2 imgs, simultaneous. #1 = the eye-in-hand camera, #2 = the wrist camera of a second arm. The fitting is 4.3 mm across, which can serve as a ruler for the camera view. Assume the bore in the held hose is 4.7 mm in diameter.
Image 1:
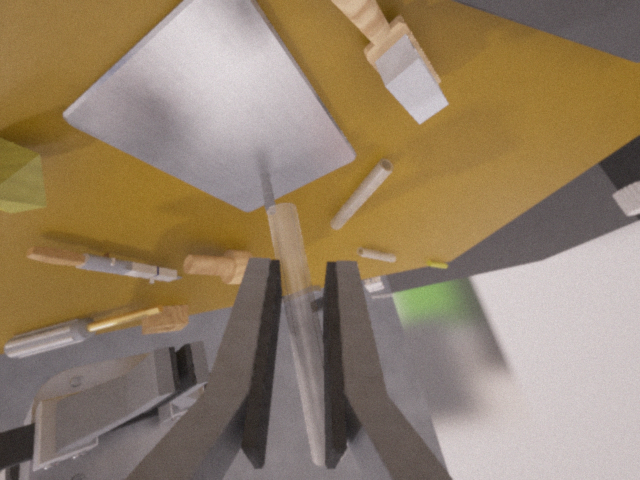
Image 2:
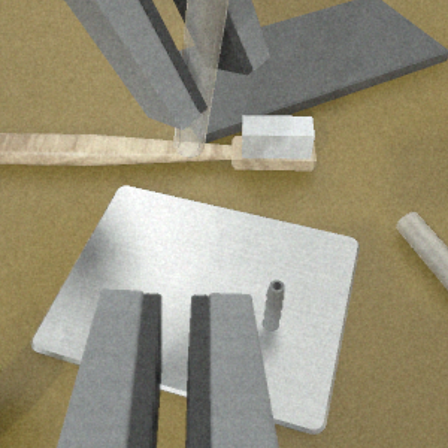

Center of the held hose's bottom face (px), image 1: [281, 208]
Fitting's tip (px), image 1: [271, 212]
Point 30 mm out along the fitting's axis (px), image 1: [284, 290]
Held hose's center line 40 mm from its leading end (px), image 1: [315, 381]
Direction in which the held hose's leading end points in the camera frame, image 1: [-0.21, -0.96, 0.20]
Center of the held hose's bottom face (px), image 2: [188, 146]
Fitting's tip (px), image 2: [277, 286]
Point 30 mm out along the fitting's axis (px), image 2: [291, 194]
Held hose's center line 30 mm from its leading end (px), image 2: [203, 37]
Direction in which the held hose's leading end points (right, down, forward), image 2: [-0.12, 0.49, 0.86]
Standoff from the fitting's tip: 17.7 mm
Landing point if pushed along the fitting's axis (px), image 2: [191, 198]
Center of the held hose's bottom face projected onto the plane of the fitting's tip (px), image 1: [270, 151]
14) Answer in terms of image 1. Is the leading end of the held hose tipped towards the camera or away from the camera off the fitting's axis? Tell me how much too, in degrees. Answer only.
Towards, 10°
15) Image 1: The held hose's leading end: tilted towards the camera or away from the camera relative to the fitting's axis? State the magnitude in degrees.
Towards, 10°
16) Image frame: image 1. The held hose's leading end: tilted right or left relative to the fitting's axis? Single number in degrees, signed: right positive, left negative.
0
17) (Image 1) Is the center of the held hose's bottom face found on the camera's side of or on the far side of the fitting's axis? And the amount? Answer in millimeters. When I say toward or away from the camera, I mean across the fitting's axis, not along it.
Camera's side, 33.2 mm
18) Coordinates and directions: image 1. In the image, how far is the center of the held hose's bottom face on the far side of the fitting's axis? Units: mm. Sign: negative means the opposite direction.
-33.2
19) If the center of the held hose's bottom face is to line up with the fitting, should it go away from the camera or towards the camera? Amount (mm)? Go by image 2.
Towards, 25.7 mm
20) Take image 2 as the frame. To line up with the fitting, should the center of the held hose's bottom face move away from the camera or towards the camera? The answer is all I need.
Towards
